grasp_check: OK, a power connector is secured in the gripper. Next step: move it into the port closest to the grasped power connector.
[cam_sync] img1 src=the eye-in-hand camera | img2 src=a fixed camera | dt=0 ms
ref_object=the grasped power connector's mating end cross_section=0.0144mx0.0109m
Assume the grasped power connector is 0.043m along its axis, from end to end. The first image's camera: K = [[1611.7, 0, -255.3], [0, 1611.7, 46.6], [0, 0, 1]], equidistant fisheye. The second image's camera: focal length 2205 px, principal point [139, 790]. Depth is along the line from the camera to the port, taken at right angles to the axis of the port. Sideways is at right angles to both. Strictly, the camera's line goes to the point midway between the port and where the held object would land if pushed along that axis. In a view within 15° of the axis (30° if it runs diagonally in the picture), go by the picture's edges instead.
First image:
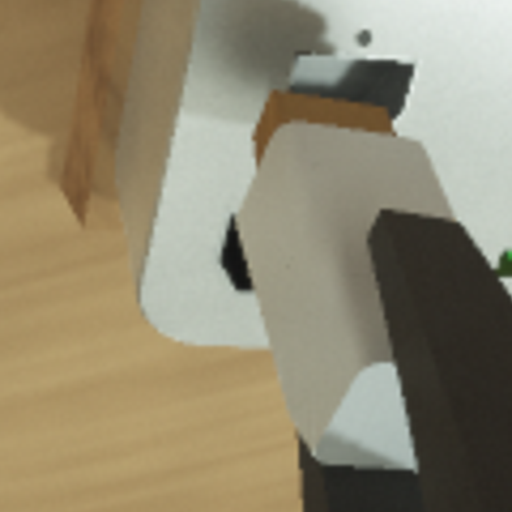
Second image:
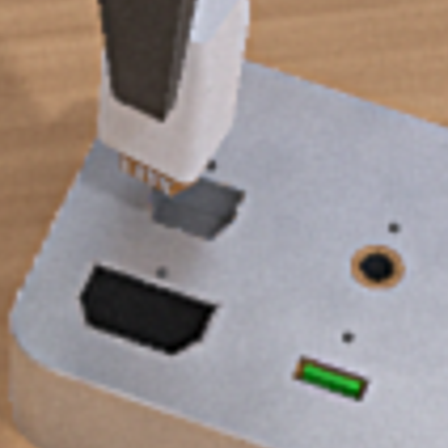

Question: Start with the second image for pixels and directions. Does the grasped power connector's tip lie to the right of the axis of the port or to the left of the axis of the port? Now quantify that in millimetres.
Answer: 6.2 mm left
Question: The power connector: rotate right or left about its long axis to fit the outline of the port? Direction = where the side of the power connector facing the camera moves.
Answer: right
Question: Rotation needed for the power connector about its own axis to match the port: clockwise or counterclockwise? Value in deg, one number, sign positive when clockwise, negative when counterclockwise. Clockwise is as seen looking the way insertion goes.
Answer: -8
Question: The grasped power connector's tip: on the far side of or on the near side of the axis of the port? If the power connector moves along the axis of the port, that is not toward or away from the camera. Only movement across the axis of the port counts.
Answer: far side
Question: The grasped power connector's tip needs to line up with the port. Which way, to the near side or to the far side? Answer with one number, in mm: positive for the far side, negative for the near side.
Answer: -2.1
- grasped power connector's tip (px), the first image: [311, 135]
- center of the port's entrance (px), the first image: [347, 99]
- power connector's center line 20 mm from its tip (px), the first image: [354, 254]
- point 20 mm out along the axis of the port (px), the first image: [388, 202]
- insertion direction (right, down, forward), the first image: [0.08, -0.53, 0.84]
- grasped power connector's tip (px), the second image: [161, 159]
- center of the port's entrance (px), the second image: [193, 204]
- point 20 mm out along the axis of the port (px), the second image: [201, 127]
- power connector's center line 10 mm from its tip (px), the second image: [165, 123]
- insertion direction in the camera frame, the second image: [-0.04, 0.38, 0.92]
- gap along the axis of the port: 8.3 mm
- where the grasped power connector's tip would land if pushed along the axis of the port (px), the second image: [158, 190]
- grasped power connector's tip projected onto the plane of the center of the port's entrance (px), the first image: [296, 94]
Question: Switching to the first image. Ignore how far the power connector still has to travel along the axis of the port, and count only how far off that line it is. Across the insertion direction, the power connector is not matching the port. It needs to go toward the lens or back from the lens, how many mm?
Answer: Back from the lens, 3.5 mm.
